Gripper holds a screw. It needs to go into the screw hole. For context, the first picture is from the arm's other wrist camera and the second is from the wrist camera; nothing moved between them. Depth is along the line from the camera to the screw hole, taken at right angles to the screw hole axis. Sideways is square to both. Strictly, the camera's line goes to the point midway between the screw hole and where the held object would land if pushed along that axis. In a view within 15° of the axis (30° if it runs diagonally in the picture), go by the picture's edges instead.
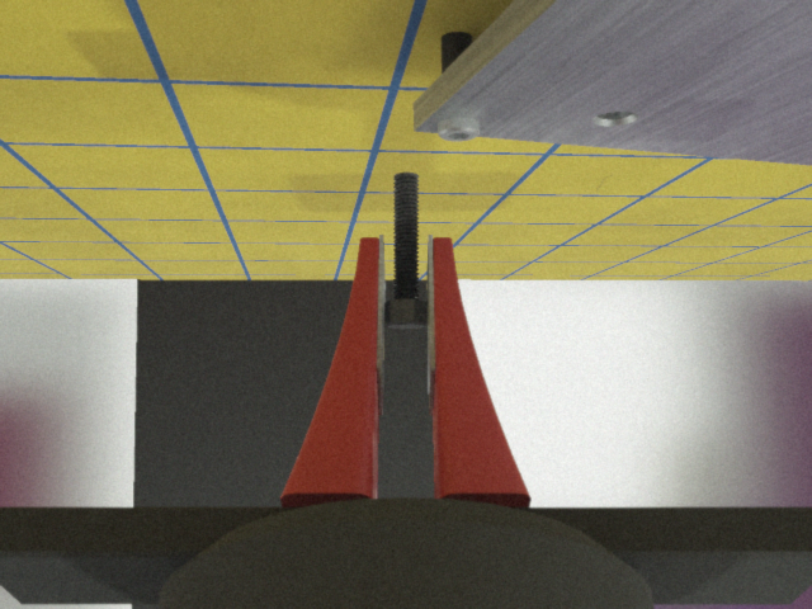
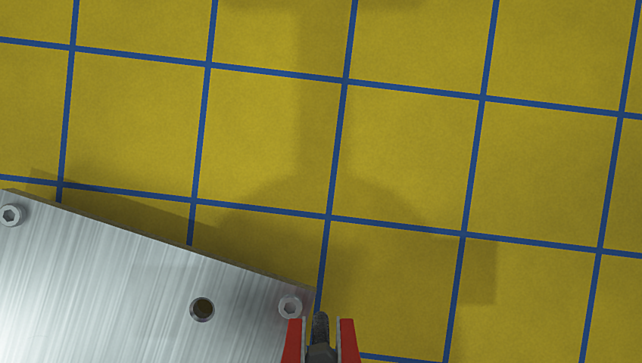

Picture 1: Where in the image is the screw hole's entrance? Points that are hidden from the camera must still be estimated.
x=615, y=119
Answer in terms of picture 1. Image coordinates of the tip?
x=406, y=175
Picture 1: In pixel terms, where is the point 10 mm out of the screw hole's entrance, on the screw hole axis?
x=617, y=182
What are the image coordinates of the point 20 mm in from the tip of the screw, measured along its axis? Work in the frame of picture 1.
x=406, y=304
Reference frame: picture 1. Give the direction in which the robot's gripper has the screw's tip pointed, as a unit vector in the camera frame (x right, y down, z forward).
[0.00, -0.99, 0.14]
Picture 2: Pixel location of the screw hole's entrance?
x=202, y=309
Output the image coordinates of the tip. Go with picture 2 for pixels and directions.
x=320, y=318
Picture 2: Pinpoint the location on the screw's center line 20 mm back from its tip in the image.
x=320, y=358
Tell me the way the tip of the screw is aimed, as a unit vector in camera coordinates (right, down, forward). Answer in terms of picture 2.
[0.00, -0.09, 1.00]
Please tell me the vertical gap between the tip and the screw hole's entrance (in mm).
8 mm
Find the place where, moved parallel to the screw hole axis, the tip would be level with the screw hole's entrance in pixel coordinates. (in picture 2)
x=321, y=307
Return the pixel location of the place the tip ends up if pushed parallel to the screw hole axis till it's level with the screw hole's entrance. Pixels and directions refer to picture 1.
x=405, y=123
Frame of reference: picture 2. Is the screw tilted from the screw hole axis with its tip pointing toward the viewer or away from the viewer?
toward
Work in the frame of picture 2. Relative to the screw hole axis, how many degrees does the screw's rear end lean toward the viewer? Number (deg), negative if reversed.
-2
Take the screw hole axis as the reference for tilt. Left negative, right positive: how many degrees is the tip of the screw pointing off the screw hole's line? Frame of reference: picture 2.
-2°
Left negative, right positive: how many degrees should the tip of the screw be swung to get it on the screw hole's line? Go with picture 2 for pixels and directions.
2°
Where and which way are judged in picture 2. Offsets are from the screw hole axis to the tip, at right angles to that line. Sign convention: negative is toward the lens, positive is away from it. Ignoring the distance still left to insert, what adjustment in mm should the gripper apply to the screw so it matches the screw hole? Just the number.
14
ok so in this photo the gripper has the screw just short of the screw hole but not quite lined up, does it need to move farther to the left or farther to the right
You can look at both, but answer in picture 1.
farther to the right
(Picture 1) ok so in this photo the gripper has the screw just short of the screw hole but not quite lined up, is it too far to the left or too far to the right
too far to the left
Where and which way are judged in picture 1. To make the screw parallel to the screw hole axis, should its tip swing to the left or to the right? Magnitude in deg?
left, 1°
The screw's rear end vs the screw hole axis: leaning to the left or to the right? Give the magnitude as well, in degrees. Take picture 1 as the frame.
left, 1°
